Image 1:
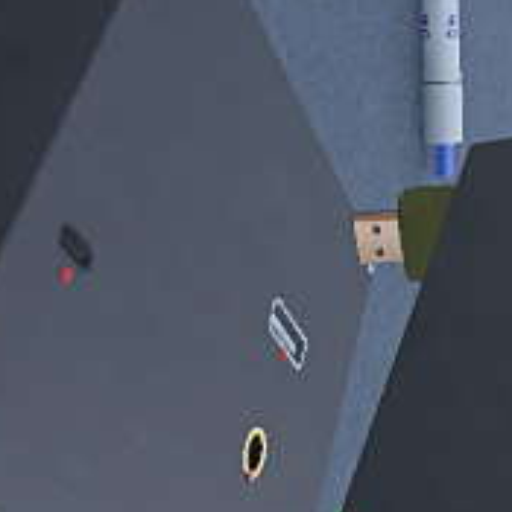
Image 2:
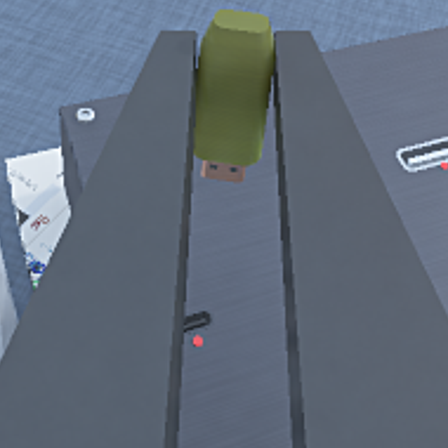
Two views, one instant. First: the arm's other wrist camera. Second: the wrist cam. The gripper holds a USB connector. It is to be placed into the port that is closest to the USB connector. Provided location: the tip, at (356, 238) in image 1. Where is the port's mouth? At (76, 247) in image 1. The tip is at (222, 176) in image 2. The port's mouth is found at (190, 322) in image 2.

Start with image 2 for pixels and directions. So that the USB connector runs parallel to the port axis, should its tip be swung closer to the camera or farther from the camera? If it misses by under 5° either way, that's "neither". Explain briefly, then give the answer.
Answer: If it were straight, the USB connector would be seen about 38° from end-on
It's seen about 47° from end-on
Its tail end leans 47 - 38 = 9° farther from the camera, so its tip points closer to the camera
Answer: Farther

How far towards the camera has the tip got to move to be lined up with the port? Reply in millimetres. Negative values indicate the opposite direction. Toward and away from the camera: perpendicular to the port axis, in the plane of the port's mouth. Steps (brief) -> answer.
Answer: Image 2: tip at (222, 176), port at (190, 322)
Image 1: tip at (356, 238), port at (76, 247)
Let g be the gap along the axis, d the offset away from image 2's camera, and s the offset to the right in image 2
s ≈ 3.3 mm
In image 2 it looks 26.3 mm out along the axis: 0.5 g + 0.87 d - 0.01 s = 26.3
In image 1 it looks 36.9 mm out along the axis: 0.84 g + 0.44 d + 0.31 s = 36.9
Solving: g = 38.4 mm, d = 8.2 mm
Answer: 8.2

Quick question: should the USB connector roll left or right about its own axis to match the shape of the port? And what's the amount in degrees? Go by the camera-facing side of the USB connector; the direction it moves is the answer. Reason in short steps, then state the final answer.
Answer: Across its tip, its midline runs from (201, 173) to (243, 179)
Matched to the port, that would run from (202, 180) to (242, 172)
So it's rolled about 27° left
Answer: Right, 27°

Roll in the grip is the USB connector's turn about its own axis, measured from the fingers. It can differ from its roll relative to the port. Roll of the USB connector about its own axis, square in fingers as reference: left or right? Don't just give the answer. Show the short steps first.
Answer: Across its tip, its midline runs from (201, 173) to (243, 179)
Square in the fingers, that would run from (201, 175) to (244, 178)
So it's rolled about 6° left
Answer: Left

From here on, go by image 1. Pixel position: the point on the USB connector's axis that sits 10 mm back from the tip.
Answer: (425, 233)

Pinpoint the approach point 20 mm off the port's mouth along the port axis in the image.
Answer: (208, 250)

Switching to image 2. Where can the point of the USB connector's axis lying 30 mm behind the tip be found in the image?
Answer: (238, 48)

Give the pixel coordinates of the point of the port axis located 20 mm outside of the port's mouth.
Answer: (195, 268)

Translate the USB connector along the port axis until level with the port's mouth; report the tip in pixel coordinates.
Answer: (209, 288)

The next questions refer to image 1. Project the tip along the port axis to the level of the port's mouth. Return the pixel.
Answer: (111, 234)

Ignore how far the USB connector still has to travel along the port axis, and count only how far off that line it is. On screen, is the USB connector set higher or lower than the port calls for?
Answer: higher

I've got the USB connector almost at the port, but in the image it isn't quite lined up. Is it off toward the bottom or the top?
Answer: top

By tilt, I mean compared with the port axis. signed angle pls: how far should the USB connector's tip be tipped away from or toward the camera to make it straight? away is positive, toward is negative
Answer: +7°

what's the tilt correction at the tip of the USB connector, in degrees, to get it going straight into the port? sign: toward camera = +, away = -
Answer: -7°

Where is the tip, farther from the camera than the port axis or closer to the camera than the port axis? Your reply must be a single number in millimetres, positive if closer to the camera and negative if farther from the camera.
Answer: -8.8

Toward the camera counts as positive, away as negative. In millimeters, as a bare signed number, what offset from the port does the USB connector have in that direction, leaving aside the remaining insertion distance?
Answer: -8.8
